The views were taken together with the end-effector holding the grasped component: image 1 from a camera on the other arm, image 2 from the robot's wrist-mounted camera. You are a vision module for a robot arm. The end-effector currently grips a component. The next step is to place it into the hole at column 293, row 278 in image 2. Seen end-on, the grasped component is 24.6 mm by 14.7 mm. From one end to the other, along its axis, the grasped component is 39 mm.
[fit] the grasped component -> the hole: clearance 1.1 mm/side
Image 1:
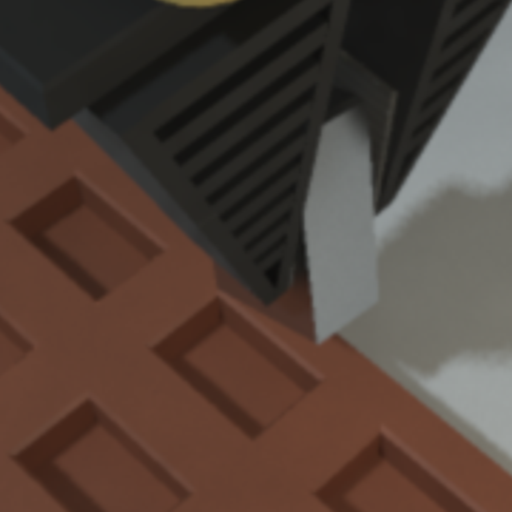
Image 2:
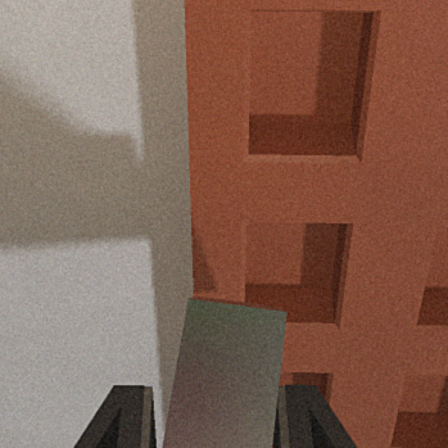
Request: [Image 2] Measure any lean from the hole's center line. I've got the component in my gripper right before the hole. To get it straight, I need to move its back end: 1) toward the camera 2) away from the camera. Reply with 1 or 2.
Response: 1
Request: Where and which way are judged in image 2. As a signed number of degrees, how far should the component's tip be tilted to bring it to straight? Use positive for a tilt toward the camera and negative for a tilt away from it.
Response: -17°
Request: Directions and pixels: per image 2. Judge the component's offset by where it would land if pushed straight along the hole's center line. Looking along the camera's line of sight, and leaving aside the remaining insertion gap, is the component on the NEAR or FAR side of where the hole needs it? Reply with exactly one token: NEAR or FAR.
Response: NEAR
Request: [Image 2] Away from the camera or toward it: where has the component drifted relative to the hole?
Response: Toward it
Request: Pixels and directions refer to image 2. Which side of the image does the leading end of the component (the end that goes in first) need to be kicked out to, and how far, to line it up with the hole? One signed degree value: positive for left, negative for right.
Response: 8°
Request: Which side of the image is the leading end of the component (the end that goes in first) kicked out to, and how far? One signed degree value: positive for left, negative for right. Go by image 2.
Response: -8°
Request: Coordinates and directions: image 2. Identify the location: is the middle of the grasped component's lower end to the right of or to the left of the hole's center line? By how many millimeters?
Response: 9.3 mm left
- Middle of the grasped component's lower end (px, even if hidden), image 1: [297, 299]
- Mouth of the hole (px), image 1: [234, 361]
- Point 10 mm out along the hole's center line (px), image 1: [233, 330]
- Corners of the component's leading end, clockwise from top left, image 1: [226, 292], [278, 259], [370, 306], [318, 343]
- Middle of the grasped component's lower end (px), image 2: [238, 328]
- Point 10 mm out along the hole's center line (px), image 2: [295, 325]
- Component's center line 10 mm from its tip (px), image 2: [230, 391]
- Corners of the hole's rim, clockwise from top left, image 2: [246, 225], [347, 227], [335, 327], [244, 325]
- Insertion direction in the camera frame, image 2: [0.04, -0.62, 0.78]
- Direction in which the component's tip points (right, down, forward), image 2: [0.16, -0.81, 0.56]
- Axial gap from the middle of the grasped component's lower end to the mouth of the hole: 15.6 mm
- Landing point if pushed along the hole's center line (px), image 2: [239, 254]
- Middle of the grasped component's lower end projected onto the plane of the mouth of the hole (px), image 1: [295, 350]
